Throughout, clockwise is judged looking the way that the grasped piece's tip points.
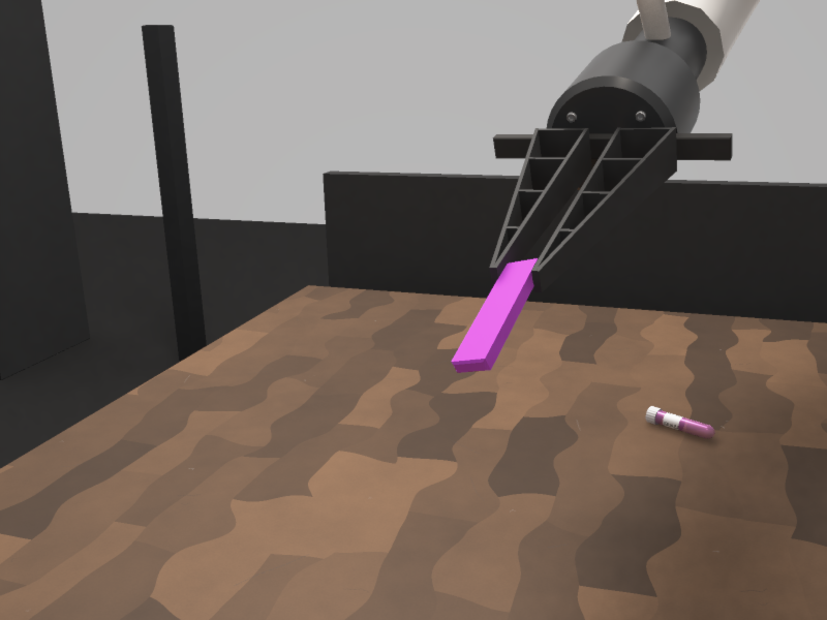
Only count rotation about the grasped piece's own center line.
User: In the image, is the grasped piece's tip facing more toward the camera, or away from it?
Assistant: toward
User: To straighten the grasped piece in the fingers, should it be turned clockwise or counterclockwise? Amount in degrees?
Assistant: counterclockwise, 14°
